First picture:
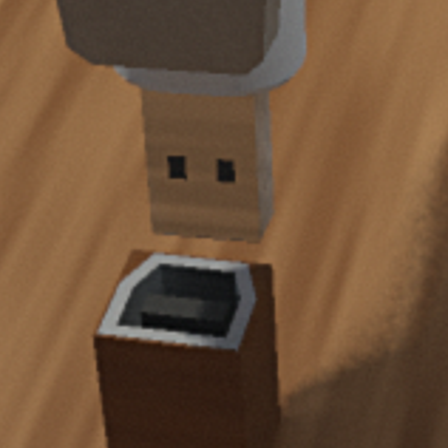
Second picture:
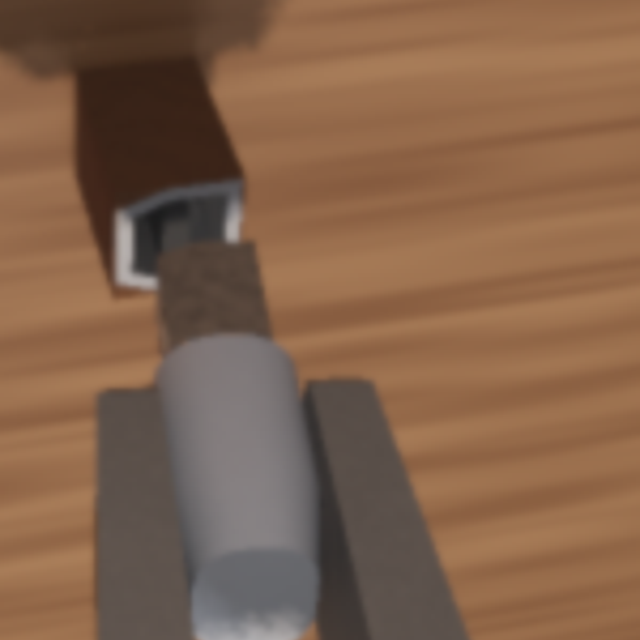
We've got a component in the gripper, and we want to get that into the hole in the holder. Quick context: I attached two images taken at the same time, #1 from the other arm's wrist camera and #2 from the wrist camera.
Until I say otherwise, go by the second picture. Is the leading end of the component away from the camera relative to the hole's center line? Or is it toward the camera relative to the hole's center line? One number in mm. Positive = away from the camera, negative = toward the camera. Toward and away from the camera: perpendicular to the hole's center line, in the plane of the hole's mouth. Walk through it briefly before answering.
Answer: The second picture: tip at (203, 278), hole at (178, 239)
The first picture: tip at (218, 215), hole at (184, 299)
Let g be the gap along the axis, d the offset away from the second picture's camera, and s the offset to the right in the second picture
s ≈ 0.8 mm
In the second picture it looks 3.4 mm out along the axis: 0.68 g + 0.73 d = 3.4
In the first picture it looks 3.0 mm across the axis (right is positive): -1.0 d - 0.02 s = 3.0
Solving: g = 8.2 mm, d = -3.0 mm
Answer: -3.0
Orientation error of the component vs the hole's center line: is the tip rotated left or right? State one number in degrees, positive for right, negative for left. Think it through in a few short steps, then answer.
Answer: Tip at (203, 278)
20 mm back along its center line: (235, 482)
If it were straight, that would be at (275, 472)
The difference has a component of 40.4 px left
At about 14.68 px/mm, that's 40.4 / 14.68 = 2.8 mm
Its tail end leans asin(2.8 / 20) = 8° that way, so its tip points right
Answer: 8
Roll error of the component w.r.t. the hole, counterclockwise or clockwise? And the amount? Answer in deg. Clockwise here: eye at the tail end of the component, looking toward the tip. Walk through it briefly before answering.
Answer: Across its tip, its midline runs from (155, 280) to (251, 276)
Matched to the hole, that would run from (155, 280) to (251, 276)
So it's rolled about 0°
Answer: 0 deg
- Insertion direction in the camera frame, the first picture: [0.03, 0.77, 0.63]
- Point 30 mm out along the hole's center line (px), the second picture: (281, 523)
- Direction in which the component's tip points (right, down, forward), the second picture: [-0.07, -0.60, 0.80]
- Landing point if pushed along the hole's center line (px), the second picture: (177, 209)
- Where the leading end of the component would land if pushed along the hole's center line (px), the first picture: (225, 302)
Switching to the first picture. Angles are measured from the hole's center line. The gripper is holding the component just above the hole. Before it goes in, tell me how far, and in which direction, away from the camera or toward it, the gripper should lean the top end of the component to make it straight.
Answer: 8 degrees, toward the camera
